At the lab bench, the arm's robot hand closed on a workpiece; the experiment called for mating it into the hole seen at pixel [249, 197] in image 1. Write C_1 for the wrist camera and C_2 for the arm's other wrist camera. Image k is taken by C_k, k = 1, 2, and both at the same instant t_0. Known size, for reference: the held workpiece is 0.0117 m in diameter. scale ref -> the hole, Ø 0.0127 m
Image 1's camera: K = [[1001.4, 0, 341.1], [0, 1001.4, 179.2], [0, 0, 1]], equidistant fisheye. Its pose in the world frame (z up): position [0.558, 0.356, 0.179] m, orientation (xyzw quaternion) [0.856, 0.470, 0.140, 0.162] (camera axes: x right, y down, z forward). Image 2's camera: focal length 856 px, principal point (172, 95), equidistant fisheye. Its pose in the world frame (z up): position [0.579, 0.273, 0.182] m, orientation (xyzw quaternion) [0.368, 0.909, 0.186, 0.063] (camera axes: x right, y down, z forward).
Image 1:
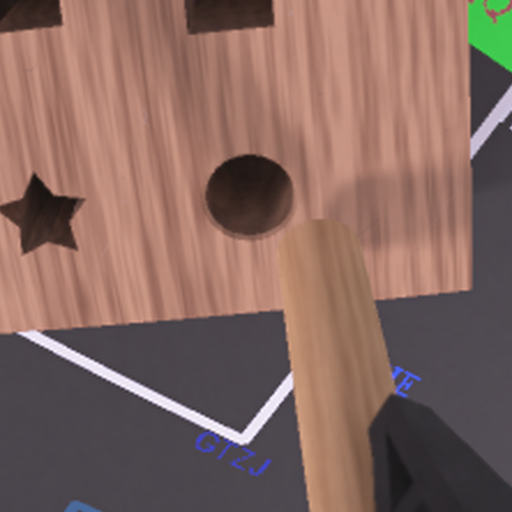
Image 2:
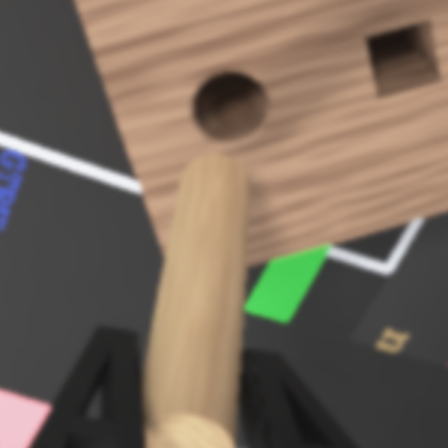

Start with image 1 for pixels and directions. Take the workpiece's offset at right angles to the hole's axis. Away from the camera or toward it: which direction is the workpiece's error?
Away from the camera.

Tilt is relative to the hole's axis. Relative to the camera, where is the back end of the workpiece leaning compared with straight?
Away from the camera

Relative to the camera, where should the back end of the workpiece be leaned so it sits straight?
Toward the camera

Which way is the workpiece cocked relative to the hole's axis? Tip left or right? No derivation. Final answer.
Left

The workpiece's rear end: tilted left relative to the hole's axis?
No
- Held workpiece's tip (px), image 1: (319, 253)
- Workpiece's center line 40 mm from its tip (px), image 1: (359, 473)
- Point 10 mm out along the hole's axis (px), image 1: (250, 229)
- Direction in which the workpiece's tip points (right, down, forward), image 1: [-0.13, -0.53, 0.84]
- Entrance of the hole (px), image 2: (231, 108)
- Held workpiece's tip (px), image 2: (215, 184)
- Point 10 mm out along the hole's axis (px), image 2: (236, 133)
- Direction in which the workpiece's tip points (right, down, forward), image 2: [0.11, -0.44, 0.89]
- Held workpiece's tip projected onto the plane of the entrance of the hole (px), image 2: (212, 162)
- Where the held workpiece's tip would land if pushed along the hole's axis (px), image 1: (315, 227)

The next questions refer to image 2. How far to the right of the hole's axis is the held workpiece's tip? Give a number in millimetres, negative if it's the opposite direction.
-4.8
